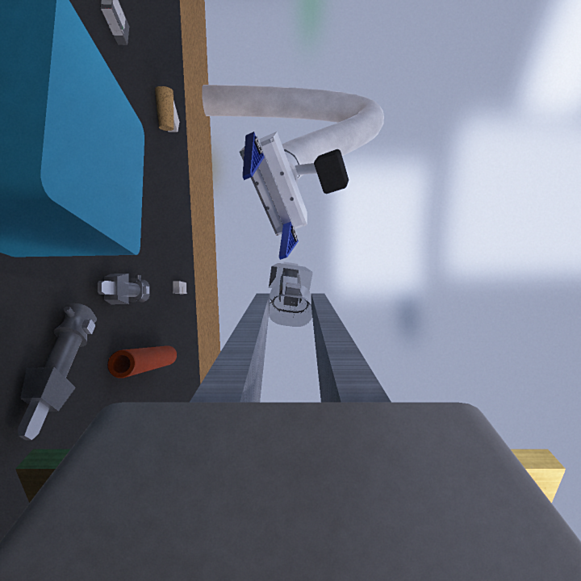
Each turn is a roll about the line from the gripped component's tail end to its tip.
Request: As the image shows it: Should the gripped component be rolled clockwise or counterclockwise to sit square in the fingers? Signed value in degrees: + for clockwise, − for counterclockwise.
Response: -9
